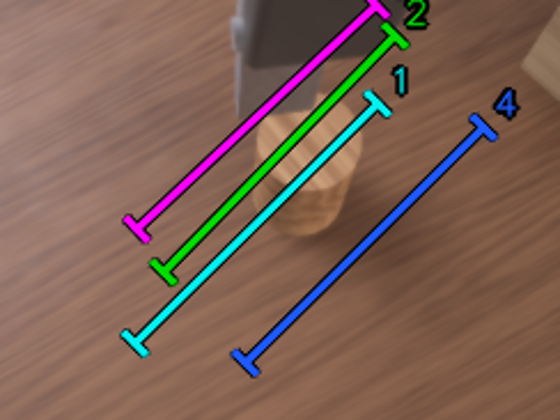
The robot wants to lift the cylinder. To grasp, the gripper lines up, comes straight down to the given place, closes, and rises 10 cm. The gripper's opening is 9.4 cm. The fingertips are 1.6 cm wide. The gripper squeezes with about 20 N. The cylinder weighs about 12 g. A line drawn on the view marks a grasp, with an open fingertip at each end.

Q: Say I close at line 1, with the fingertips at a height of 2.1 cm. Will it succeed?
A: Yes
